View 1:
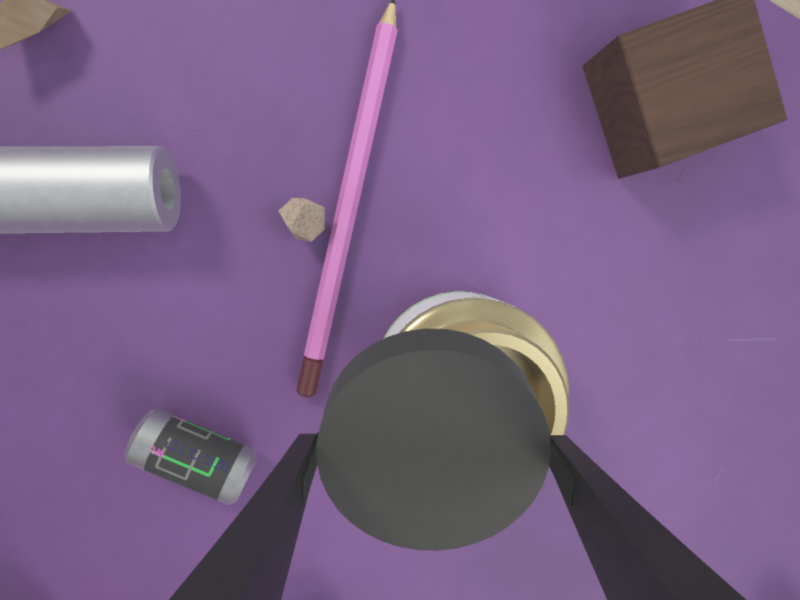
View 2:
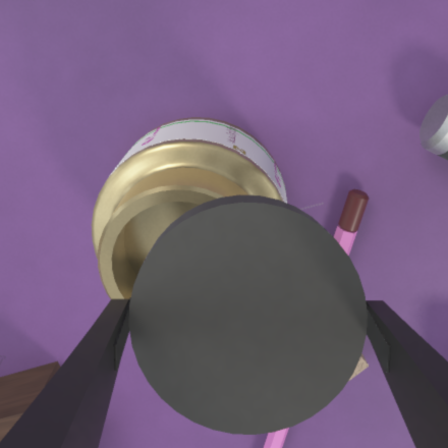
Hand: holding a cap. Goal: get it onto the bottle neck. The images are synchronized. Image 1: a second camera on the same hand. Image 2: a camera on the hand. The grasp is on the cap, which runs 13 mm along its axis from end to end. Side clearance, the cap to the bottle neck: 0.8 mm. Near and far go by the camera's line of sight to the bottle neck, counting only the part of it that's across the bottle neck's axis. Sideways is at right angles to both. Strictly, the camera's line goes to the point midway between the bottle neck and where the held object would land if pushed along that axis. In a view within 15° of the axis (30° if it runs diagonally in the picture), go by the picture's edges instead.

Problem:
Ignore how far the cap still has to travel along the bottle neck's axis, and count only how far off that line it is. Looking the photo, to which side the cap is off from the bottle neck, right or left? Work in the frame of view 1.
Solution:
Left

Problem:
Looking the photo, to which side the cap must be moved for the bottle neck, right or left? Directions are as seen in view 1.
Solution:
Right

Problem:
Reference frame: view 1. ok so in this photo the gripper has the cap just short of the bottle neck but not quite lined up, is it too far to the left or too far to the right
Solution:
too far to the left

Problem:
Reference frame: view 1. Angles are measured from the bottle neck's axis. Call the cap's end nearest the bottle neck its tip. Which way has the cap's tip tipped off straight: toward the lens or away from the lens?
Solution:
Toward the lens, by 10°.

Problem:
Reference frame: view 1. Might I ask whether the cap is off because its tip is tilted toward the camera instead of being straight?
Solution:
Yes

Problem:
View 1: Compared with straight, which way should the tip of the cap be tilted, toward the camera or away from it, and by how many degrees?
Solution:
Away from the camera, 10°

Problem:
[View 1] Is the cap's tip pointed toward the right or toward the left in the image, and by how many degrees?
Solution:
Toward the right, 10°

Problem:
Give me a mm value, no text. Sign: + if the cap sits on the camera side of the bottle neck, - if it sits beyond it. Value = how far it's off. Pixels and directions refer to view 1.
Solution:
10.0

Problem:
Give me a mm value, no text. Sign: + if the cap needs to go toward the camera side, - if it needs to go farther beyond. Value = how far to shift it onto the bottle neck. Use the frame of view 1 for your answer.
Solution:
-10.0
